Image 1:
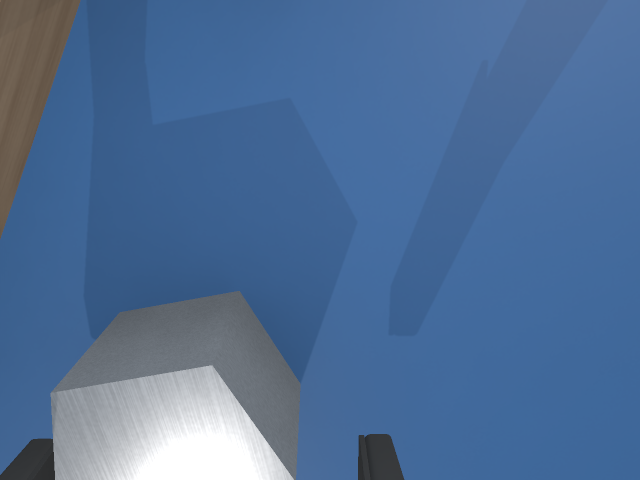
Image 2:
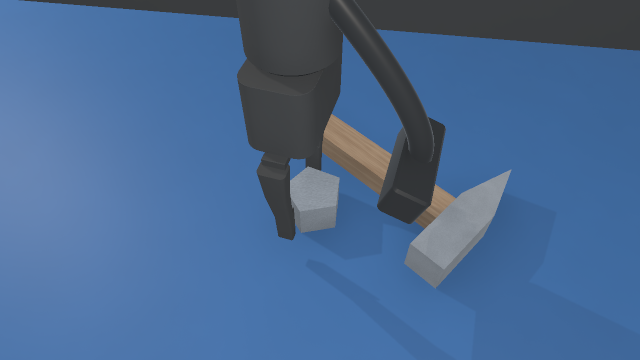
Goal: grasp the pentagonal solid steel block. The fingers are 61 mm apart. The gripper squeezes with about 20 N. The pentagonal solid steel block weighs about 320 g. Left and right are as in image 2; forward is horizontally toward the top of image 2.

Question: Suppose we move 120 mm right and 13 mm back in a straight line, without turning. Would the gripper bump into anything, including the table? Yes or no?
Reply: Yes
